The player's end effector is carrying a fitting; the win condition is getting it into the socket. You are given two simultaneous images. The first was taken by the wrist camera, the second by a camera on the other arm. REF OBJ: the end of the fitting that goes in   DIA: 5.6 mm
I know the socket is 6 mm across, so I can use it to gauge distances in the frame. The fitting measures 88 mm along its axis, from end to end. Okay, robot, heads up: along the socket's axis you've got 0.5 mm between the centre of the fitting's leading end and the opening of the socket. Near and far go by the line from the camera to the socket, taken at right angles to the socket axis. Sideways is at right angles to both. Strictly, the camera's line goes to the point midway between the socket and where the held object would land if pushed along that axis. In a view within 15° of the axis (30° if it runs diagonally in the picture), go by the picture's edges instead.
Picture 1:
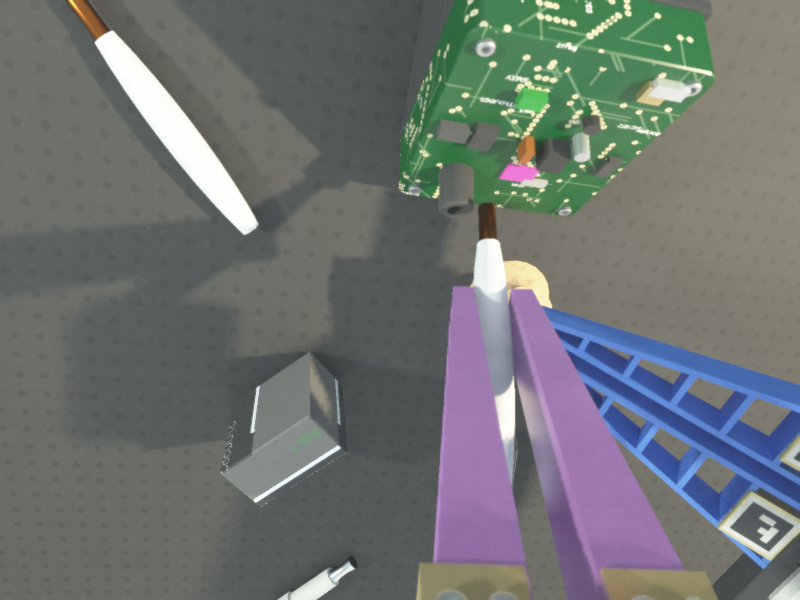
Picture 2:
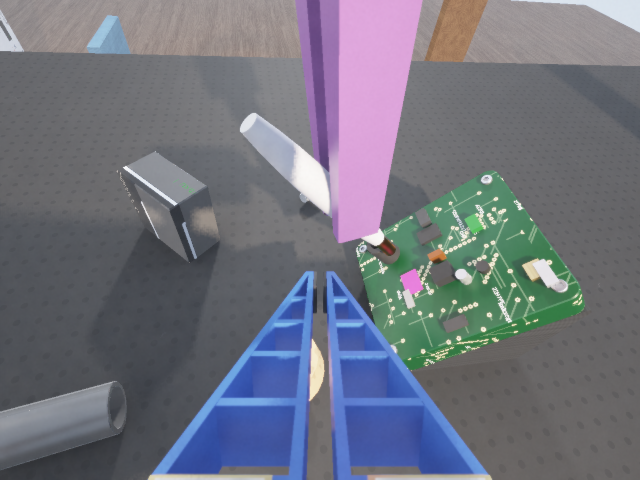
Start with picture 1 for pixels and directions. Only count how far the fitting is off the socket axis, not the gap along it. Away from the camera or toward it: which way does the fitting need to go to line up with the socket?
away

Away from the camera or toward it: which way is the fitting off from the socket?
toward

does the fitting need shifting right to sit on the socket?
no

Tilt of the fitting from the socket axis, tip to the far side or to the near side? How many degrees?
2° to the far side
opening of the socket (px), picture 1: (456, 210)
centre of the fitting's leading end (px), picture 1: (486, 206)
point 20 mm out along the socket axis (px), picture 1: (456, 267)
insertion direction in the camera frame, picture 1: [0.03, -0.94, 0.34]
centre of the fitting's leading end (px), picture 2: (390, 250)
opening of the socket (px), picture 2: (375, 243)
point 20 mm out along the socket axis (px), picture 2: (353, 225)
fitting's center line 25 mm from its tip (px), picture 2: (363, 226)
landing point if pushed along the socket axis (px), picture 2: (391, 251)
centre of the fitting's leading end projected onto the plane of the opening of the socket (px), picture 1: (486, 205)
